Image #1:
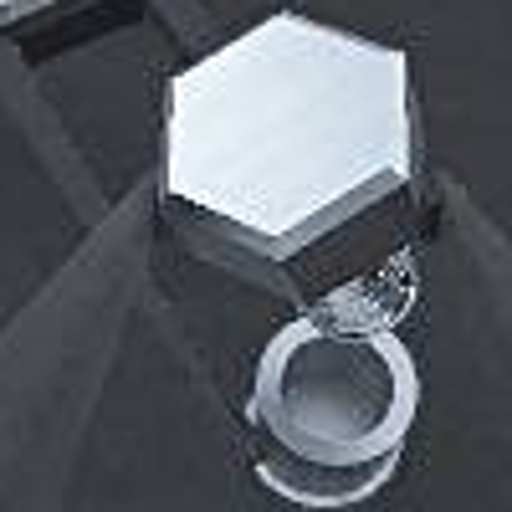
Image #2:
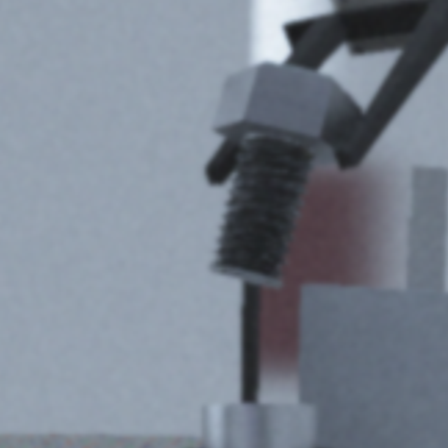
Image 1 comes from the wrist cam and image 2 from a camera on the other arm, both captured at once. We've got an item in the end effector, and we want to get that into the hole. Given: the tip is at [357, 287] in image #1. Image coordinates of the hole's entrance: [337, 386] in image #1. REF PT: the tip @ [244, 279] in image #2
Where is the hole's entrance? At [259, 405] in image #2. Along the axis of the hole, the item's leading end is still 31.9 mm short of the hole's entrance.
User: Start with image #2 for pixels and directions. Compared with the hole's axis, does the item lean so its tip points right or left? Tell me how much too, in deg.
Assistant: Left, 14 degrees
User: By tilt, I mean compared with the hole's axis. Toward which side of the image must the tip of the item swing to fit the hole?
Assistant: Right
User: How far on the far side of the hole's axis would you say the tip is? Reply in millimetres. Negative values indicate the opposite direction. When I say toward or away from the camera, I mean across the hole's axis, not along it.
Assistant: -6
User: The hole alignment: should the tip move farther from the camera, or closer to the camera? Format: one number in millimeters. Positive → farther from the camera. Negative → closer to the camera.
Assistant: 6
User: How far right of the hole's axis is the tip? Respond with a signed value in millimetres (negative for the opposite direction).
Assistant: -3
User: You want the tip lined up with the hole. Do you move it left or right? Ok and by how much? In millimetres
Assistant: Right, 3 mm
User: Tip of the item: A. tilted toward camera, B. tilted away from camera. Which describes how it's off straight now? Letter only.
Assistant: B
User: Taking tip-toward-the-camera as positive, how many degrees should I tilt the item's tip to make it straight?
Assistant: 9 degrees
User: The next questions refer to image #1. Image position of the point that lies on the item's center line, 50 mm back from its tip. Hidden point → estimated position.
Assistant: [283, 134]
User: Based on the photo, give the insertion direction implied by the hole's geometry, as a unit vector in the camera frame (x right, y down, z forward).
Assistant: [-0.07, 0.37, 0.93]
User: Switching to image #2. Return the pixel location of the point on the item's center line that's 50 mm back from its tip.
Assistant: [293, 96]
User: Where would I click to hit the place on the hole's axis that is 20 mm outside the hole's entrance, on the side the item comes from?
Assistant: [258, 328]
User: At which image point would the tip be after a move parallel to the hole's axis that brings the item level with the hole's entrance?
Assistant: [245, 404]
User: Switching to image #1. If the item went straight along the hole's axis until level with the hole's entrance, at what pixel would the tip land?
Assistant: [338, 353]
